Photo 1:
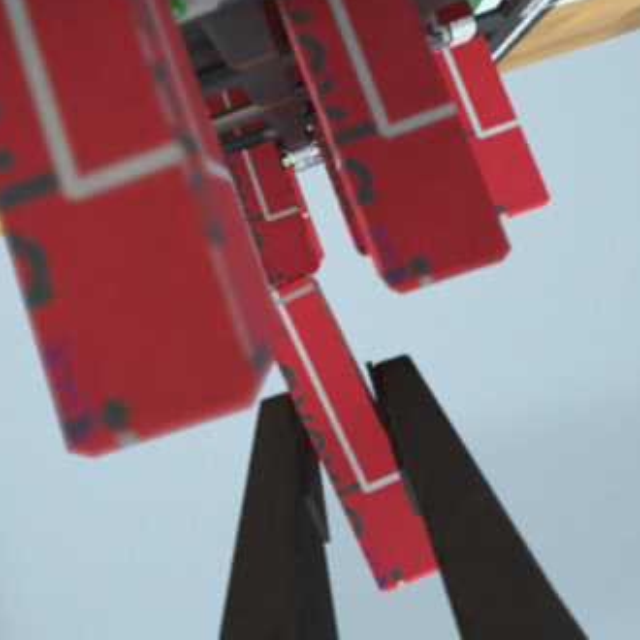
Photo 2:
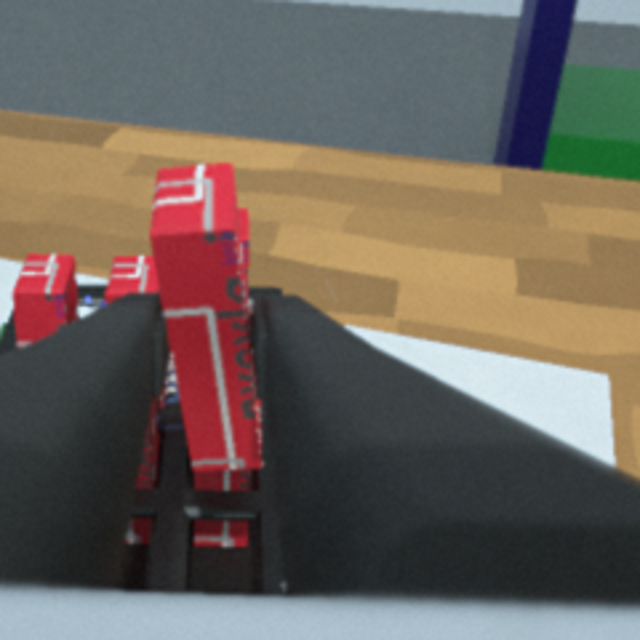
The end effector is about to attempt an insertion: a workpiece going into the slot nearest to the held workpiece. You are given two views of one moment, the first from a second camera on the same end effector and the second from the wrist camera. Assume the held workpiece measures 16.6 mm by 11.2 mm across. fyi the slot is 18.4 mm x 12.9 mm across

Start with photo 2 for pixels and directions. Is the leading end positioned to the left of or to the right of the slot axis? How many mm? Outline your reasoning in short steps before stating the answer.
Leading end at [228, 434], slot at [221, 549]
Gap along the axis ≈ 28.7 mm
Pushed straight in, it lands at [225, 553]
Its miss has a component of 3.8 px to the right
Scale that way ≈ 5.35 px/mm
Offset = 3.8 / 5.35 = 0.7 mm
=> 0.7 mm right
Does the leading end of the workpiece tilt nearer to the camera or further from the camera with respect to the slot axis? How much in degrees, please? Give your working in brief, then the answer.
If it were straight, the workpiece would be seen about 49° from end-on
It's seen about 43° from end-on
Its back end leans 49 - 43 = 6° nearer to the camera, so its leading end points further from the camera
=> 6° further
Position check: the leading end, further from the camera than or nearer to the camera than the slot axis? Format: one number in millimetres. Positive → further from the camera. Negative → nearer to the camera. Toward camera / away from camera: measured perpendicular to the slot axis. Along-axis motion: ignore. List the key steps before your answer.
Photo 2: leading end at [228, 434], slot at [221, 549]
Photo 1: leading end at [282, 286], slot at [235, 139]
Let g be the gap along the axis, d the offset away from photo 2's camera, and s the offset to the right in photo 2
s ≈ 0.7 mm
In photo 2 it looks 18.6 mm out along the axis: 0.67 g + 0.74 d = 18.6
In photo 1 it looks 28.1 mm out along the axis: 0.98 g + 0.18 d + 0.02 s = 28.1
Solving: g = 28.8 mm, d = -1.0 mm
=> -1.0
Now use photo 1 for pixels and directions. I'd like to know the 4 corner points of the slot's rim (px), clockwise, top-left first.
[193, 144], [262, 119], [272, 134], [213, 156]
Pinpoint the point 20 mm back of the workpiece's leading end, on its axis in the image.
[332, 391]
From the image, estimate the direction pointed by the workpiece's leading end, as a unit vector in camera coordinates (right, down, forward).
[-0.41, -0.87, 0.27]
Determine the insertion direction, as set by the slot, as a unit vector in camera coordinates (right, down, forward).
[-0.33, -0.94, 0.13]
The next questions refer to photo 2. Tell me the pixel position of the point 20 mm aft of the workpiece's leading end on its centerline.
[215, 347]
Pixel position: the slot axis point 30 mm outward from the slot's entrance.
[224, 424]
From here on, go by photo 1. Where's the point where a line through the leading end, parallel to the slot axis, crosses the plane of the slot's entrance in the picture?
[231, 139]
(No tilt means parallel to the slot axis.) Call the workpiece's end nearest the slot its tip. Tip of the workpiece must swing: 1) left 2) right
2
